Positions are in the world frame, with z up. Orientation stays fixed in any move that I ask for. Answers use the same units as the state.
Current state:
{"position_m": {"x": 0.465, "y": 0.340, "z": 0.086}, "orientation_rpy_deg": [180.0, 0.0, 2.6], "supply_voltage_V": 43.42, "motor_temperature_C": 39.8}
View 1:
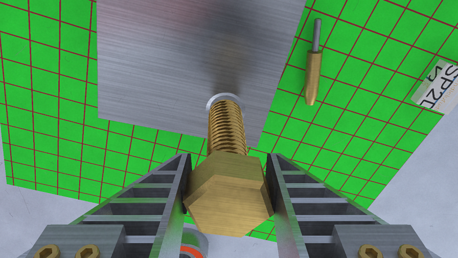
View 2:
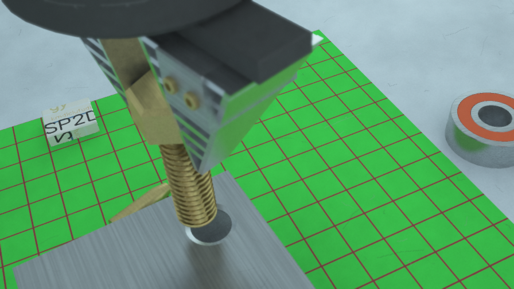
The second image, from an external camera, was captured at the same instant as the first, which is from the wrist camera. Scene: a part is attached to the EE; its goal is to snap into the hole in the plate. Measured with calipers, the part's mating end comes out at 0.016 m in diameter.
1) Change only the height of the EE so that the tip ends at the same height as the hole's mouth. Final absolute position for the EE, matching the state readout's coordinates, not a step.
{"x": 0.465, "y": 0.340, "z": 0.074}
